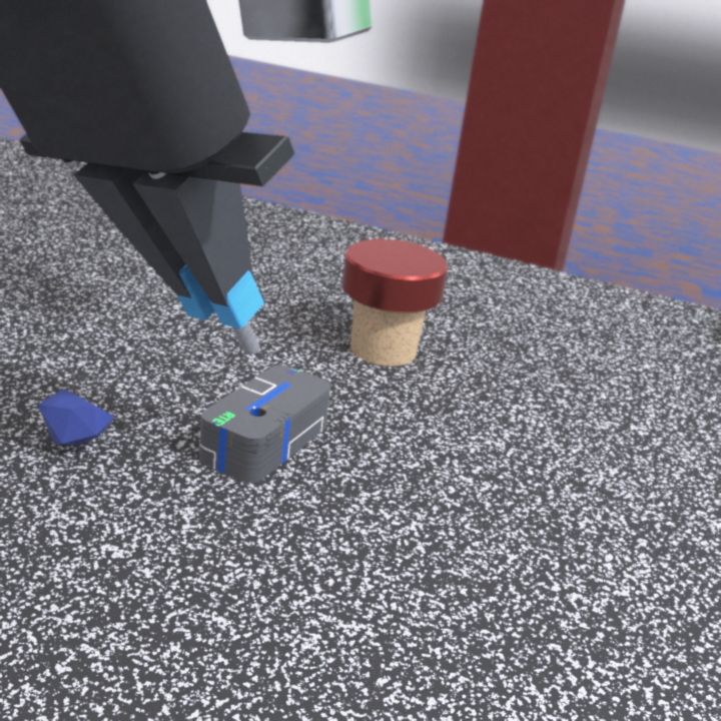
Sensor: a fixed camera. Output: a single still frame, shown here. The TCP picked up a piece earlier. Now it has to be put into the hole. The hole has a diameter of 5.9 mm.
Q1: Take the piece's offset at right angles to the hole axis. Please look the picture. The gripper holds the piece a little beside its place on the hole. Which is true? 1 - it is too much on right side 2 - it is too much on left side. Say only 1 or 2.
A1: 2
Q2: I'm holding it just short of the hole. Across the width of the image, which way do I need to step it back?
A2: To the right.
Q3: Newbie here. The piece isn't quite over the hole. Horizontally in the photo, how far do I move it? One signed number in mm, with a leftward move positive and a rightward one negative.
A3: -3.3 mm
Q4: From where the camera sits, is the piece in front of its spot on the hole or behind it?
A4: behind
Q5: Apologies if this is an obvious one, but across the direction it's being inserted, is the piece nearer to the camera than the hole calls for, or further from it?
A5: further
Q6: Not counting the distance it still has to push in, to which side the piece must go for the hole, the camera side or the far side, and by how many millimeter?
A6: To the camera side, 2.3 mm.
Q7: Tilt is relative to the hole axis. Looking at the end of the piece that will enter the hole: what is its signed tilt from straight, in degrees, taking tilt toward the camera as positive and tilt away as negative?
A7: -15°
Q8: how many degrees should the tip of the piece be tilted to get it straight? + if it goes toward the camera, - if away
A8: +15°
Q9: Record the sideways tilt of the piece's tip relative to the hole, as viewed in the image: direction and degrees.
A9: Right, 23°
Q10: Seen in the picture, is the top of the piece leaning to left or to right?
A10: left
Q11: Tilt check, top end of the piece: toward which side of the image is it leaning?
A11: Left
